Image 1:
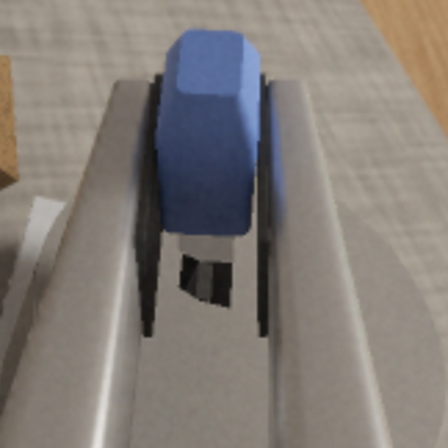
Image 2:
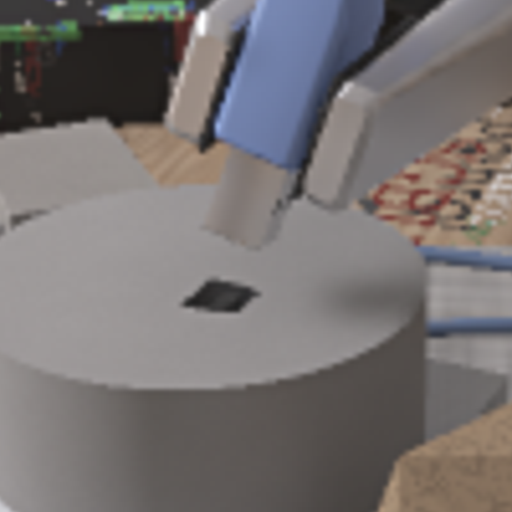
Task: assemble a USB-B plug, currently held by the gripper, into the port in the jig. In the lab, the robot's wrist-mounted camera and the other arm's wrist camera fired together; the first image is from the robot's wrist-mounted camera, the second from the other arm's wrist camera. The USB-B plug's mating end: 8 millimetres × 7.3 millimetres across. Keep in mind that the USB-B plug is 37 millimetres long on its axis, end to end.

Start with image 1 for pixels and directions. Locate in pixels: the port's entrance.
(206, 277)
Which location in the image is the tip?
(207, 235)
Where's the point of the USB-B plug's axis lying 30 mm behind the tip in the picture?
(210, 98)
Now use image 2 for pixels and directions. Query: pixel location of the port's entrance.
(222, 297)
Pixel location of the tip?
(241, 233)
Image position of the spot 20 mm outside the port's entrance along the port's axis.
(217, 148)
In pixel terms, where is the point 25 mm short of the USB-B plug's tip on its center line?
(308, 44)
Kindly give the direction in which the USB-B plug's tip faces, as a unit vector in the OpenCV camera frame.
[-0.29, 0.87, 0.39]
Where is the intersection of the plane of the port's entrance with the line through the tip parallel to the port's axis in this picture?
(243, 298)
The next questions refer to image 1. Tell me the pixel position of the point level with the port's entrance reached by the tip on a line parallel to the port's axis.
(188, 276)
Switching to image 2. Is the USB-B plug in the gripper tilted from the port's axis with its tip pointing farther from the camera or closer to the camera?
closer
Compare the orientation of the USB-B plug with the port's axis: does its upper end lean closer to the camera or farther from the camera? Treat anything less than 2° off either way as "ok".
farther
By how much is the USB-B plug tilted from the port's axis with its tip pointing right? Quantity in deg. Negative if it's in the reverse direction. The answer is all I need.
-20
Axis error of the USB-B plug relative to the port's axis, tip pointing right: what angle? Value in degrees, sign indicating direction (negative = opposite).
-20
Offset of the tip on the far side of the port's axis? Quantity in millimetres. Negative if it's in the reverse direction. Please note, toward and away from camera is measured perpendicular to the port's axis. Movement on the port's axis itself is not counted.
-1
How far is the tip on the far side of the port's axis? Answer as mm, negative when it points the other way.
-1
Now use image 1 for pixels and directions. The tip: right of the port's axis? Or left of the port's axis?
left
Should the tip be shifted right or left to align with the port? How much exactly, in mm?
right, 2 mm
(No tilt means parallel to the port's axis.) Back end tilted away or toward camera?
toward
